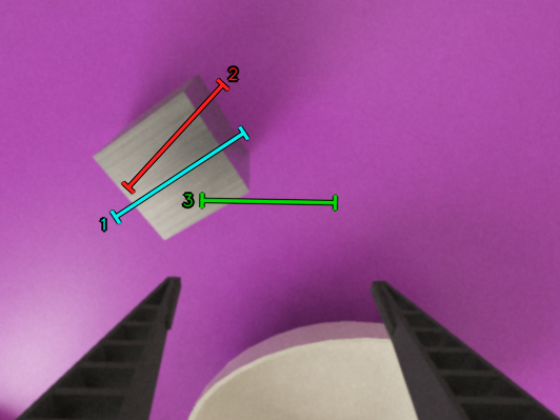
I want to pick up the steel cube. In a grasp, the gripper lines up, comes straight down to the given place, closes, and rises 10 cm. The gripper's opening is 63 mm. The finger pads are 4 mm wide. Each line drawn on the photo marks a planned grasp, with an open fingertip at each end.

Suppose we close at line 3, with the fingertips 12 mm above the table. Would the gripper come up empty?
Yes
